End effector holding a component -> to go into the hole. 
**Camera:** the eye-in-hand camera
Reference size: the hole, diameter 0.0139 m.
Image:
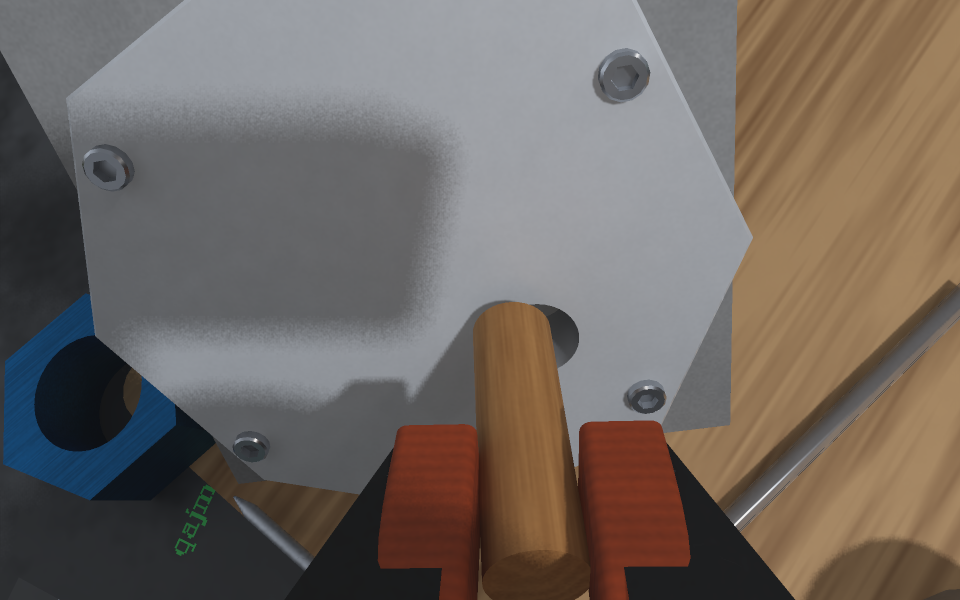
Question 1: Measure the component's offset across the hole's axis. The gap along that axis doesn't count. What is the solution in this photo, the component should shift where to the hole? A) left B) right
B
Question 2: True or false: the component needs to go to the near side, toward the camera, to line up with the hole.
False
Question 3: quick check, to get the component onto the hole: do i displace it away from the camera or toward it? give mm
away from the camera, 3.7 mm
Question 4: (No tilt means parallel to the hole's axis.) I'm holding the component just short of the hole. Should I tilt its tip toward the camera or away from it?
Away from the camera.
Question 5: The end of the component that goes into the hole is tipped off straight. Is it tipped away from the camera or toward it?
toward
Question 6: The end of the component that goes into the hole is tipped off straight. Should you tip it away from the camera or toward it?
away
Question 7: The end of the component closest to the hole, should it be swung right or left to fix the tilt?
It should be swung right.
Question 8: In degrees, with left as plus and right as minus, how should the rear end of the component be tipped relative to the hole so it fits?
+2°
